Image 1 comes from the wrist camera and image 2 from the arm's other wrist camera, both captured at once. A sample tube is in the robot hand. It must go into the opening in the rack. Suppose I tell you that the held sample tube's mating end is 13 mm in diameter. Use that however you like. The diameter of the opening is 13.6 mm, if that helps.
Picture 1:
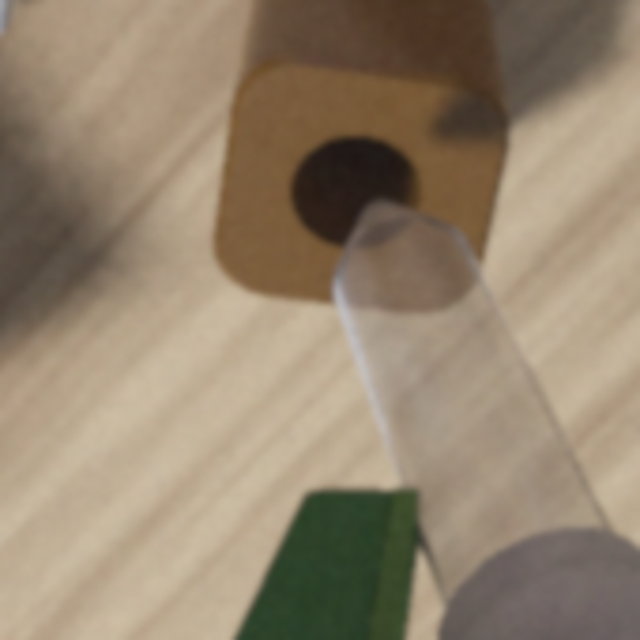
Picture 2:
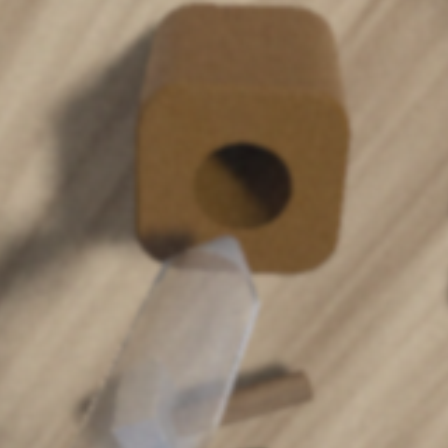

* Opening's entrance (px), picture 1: [356, 193]
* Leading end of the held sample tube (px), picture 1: [379, 216]
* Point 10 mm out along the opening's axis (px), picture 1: [355, 242]
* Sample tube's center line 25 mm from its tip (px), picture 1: [440, 360]
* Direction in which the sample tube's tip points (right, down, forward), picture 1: [-0.33, -0.44, 0.84]
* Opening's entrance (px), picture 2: [242, 186]
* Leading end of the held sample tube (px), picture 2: [226, 246]
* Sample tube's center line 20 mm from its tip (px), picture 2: [188, 336]
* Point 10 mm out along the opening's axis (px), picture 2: [242, 223]
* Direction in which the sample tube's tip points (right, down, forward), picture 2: [0.30, -0.49, 0.82]
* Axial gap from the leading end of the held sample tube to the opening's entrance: 10 mm
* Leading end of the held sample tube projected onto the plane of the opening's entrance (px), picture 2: [228, 208]
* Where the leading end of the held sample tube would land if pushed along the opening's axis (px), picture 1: [379, 166]
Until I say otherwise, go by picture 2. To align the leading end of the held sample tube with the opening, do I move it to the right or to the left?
Right
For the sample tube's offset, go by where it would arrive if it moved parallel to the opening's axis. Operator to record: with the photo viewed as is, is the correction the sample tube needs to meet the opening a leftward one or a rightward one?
Rightward
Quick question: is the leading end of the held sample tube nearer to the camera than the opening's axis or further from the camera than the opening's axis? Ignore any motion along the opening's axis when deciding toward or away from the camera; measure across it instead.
Further
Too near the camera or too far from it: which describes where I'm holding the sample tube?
Too far from it.
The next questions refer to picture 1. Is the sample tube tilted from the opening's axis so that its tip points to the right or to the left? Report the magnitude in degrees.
12 degrees left
